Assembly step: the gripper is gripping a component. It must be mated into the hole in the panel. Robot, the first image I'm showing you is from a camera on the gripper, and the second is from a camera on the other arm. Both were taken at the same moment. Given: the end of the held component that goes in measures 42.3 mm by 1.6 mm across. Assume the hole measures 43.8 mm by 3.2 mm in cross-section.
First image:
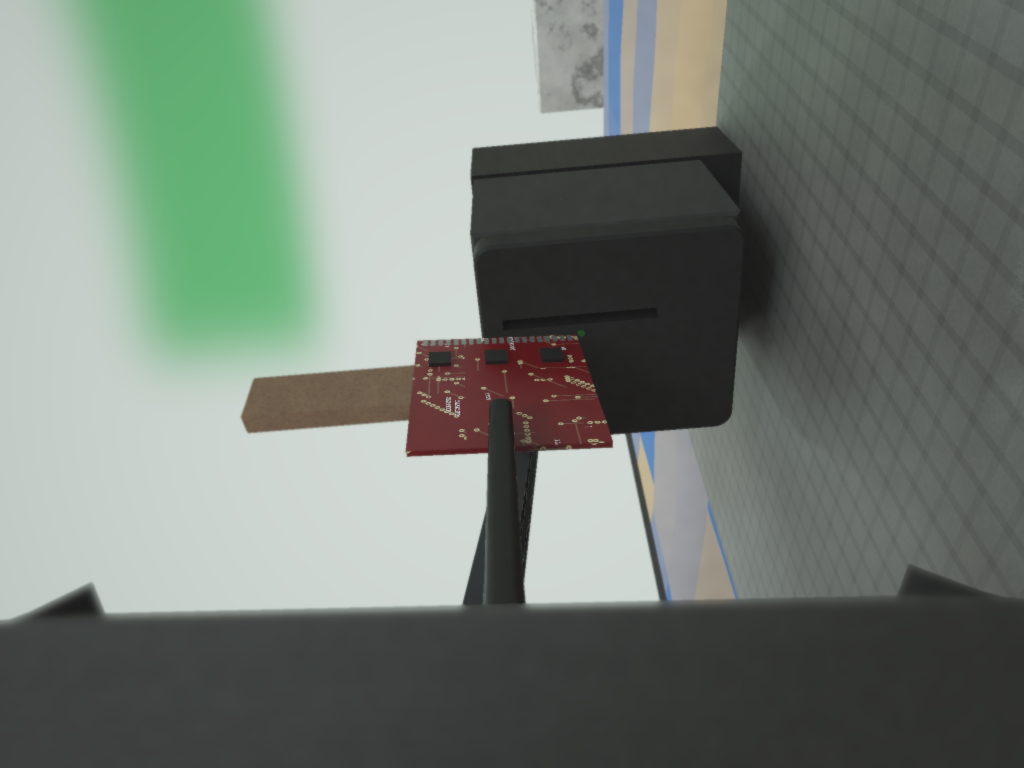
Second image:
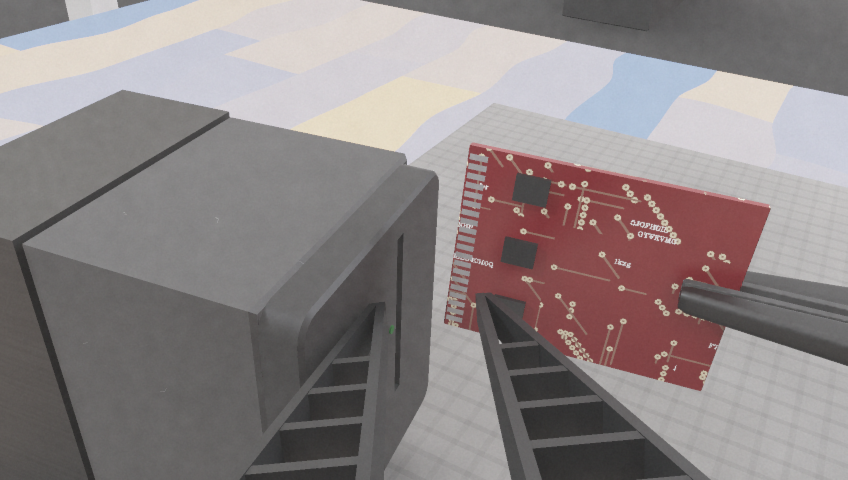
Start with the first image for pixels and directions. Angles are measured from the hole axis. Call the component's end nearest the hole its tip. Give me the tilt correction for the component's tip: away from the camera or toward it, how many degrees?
Toward the camera, 4°

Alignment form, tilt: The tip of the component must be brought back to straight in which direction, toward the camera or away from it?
The tip must be brought back 4° toward the camera.

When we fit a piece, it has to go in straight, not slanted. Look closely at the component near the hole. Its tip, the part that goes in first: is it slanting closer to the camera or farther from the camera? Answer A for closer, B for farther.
B

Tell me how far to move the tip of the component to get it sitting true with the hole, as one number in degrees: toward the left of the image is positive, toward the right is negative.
-3°

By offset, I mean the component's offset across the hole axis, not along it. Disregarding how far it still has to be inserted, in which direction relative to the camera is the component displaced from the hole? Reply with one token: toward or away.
toward

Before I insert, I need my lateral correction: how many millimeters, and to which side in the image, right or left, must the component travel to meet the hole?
23 mm, right

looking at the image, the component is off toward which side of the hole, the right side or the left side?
the left side

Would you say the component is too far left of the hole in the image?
Yes

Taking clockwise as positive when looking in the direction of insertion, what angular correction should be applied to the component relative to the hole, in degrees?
-4°

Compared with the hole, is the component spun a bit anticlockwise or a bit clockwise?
clockwise

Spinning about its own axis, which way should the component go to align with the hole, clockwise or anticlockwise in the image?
It should go anticlockwise.
